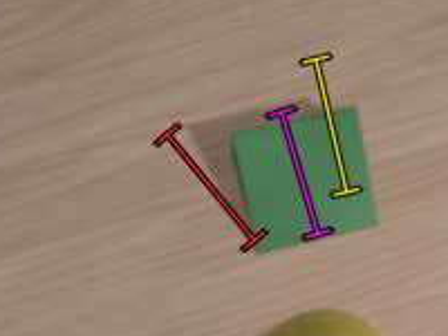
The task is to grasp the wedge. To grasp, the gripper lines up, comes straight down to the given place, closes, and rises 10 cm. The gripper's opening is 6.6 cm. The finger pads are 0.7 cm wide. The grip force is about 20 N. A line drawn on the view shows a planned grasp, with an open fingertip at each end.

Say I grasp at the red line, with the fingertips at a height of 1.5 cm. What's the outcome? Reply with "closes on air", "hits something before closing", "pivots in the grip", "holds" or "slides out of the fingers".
closes on air
